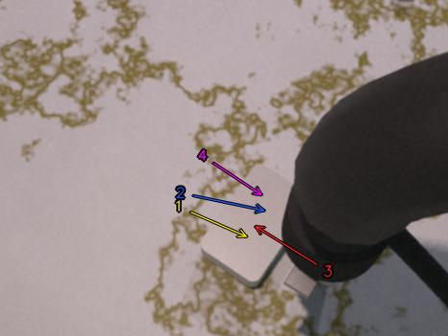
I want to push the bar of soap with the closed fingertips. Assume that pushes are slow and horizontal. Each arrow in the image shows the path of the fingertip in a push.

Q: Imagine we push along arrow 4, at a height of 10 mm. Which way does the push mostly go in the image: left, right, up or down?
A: right

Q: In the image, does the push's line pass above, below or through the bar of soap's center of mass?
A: Above it

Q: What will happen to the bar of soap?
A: It slides, and turns clockwise by about 20° (seen from above).
